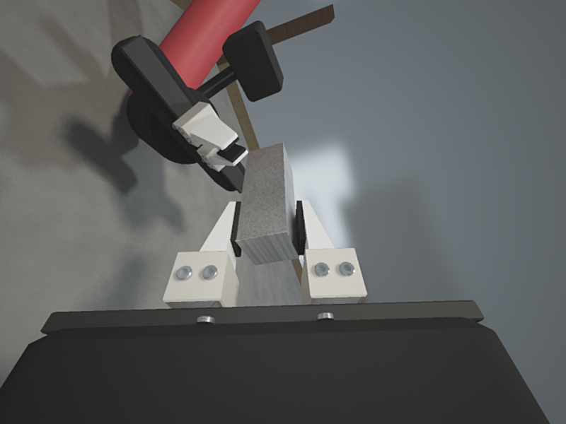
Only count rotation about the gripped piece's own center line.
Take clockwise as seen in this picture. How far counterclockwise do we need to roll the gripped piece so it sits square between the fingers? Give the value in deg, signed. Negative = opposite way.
-16
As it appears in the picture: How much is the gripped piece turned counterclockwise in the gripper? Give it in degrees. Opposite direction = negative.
16
